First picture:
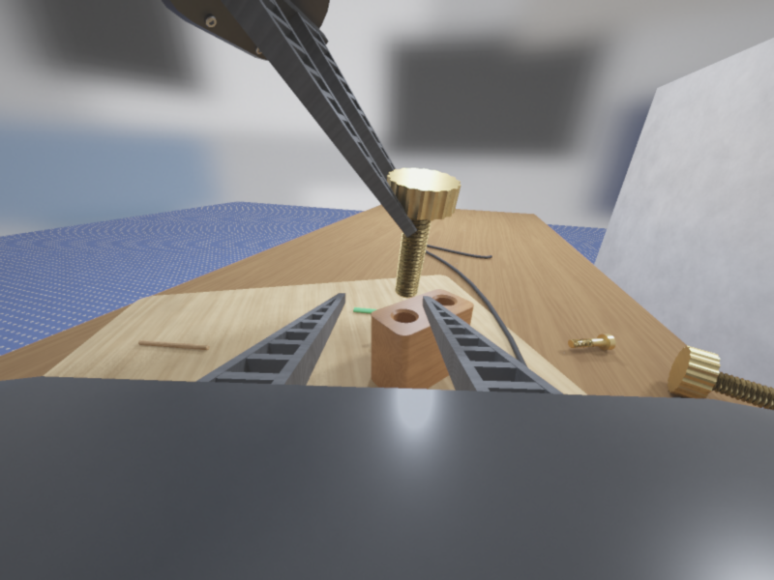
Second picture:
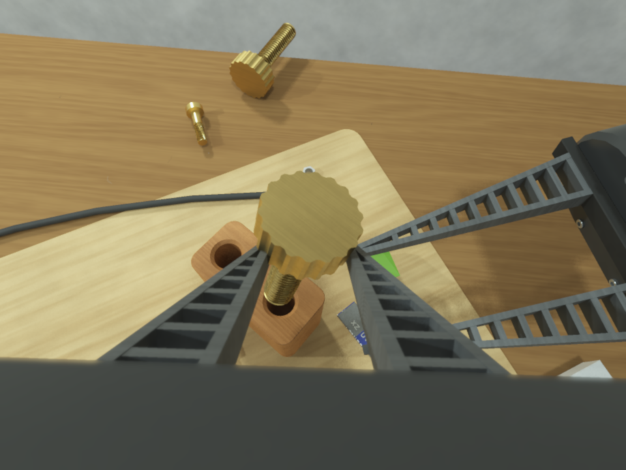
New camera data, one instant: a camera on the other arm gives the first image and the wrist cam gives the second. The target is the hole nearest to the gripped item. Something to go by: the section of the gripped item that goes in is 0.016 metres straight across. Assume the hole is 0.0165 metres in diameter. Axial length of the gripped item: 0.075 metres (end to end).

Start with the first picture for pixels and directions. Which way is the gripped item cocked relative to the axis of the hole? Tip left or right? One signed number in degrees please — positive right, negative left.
-5
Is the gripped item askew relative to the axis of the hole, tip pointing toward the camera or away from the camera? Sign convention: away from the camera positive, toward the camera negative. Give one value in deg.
13
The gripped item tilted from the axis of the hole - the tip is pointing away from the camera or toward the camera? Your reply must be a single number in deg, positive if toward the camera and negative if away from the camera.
-13
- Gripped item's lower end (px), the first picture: (406, 291)
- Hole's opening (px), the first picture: (404, 315)
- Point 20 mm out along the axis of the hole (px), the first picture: (406, 290)
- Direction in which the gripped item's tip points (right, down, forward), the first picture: [-0.08, 0.78, 0.62]
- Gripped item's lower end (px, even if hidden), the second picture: (278, 291)
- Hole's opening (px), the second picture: (280, 300)
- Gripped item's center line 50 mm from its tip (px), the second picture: (298, 246)
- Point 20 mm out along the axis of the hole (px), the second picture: (278, 291)
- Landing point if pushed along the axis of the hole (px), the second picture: (280, 300)
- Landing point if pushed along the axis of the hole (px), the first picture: (404, 315)
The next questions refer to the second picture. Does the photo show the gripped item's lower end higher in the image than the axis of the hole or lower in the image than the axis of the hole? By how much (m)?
0.0000 m
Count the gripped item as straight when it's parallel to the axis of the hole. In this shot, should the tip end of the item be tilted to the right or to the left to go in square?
It should be tilted to the right.
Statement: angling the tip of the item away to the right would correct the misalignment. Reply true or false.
true
